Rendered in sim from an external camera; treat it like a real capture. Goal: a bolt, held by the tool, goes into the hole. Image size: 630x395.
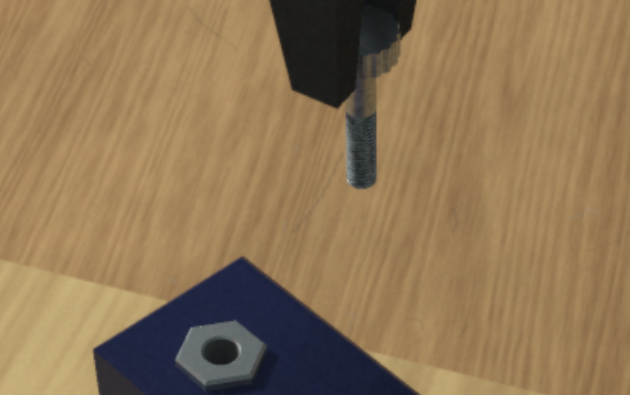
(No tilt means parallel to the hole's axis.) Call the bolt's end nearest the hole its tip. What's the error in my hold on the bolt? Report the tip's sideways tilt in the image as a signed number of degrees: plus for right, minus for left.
2°
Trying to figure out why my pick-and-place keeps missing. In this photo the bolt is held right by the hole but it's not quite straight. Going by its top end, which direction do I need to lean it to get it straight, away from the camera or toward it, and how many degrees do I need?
Away from the camera, 3°
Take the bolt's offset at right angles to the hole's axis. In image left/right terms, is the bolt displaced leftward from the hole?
No
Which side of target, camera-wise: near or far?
Far.
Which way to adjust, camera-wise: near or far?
Near.
